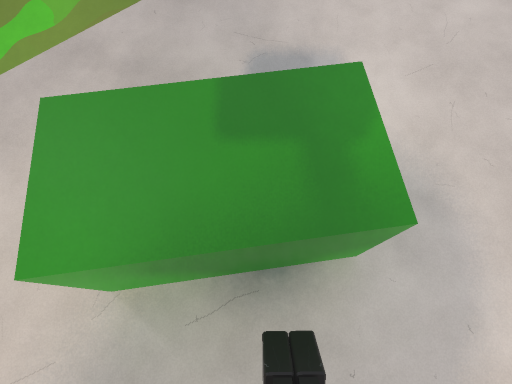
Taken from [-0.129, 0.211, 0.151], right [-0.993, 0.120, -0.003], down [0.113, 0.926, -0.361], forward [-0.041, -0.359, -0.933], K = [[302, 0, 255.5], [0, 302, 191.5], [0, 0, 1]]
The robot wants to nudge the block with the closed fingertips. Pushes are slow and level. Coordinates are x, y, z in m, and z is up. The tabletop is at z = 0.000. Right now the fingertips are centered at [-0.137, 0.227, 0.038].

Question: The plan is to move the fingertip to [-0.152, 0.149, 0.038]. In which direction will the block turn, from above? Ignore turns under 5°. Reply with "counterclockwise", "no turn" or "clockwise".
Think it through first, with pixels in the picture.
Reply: The push goes from [287, 355] to [292, 146].
In the picture, it goes mostly up.
The center of mass is at [222, 189]. Projected to the push's height, it's at [220, 183].
The push's line passes right of the center of mass.
Pushing up, right of the center of mass, turns it counterclockwise.
Answer: counterclockwise

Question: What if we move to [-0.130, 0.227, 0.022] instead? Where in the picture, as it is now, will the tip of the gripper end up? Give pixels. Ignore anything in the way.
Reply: [264, 351]
